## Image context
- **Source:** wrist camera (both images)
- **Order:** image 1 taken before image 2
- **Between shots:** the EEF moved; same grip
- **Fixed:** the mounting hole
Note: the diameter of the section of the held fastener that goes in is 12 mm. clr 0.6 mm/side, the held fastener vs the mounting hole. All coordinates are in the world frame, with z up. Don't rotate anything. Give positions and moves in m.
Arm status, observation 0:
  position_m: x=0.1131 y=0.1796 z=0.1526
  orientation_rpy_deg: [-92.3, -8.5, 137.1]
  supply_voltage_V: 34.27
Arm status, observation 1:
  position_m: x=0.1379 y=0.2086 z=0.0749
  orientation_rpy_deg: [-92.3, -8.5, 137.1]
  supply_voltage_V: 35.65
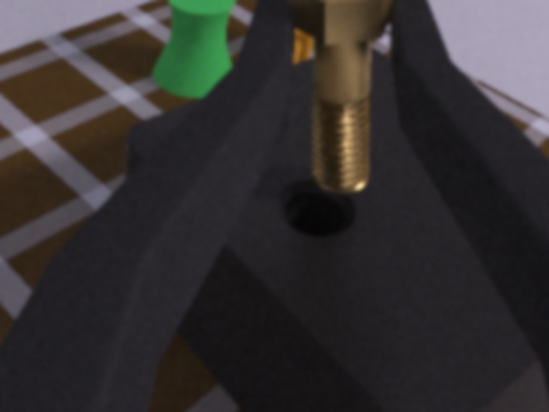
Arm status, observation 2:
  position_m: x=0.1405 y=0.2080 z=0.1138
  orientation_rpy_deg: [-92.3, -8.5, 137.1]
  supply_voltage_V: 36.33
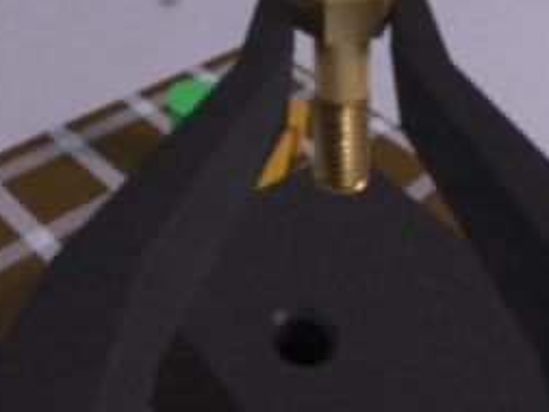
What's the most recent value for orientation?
[-92.3, -8.5, 137.1]
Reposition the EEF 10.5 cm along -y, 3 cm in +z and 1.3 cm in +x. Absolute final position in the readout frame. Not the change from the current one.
x=0.1535 y=0.1030 z=0.1438
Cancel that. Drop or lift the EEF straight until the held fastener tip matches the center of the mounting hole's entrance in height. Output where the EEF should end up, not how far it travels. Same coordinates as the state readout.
x=0.1405 y=0.2080 z=0.0706
